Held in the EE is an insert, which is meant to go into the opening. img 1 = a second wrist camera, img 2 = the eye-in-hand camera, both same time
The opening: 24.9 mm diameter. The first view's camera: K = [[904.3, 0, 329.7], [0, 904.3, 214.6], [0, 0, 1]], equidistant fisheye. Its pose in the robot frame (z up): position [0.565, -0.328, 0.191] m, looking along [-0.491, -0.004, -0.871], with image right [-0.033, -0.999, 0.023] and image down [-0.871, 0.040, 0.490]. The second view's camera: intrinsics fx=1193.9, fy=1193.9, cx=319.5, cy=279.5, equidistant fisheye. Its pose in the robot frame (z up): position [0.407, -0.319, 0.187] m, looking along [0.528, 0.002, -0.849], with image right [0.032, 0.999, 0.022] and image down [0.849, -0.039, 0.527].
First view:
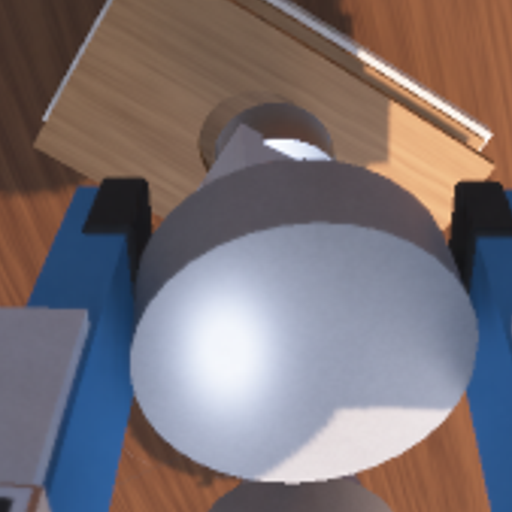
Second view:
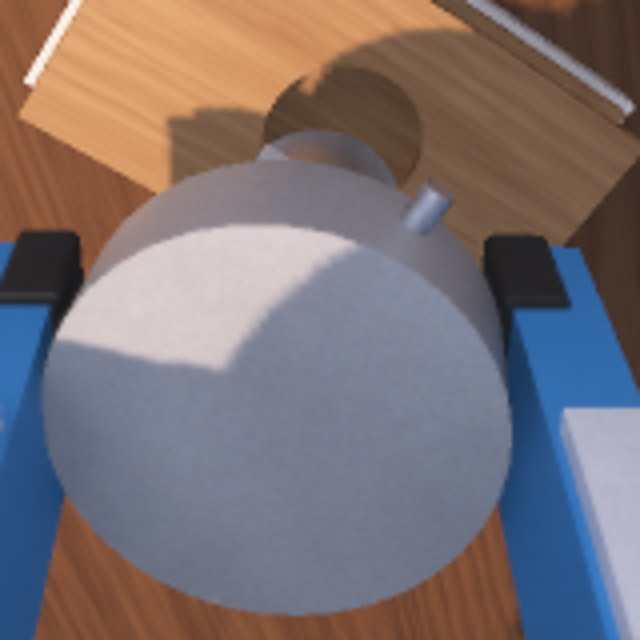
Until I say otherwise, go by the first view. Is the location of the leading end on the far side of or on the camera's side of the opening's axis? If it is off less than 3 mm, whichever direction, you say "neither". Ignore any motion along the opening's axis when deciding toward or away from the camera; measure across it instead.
Camera's side
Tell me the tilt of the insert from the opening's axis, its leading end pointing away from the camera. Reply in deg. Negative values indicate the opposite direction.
-3.4
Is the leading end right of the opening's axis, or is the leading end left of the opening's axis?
Right
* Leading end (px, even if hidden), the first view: (273, 153)
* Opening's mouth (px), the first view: (258, 146)
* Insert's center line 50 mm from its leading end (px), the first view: (299, 318)
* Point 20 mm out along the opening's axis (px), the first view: (253, 191)
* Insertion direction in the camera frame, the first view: [-0.02, -0.49, 0.87]
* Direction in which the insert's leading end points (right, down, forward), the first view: [-0.13, -0.55, 0.83]
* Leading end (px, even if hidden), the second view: (320, 200)
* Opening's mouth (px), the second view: (342, 140)
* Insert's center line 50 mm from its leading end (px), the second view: (283, 383)
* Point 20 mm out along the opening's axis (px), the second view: (348, 201)
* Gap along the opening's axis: 12.1 mm
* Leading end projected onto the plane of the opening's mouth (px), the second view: (319, 164)
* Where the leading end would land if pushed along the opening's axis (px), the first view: (275, 128)
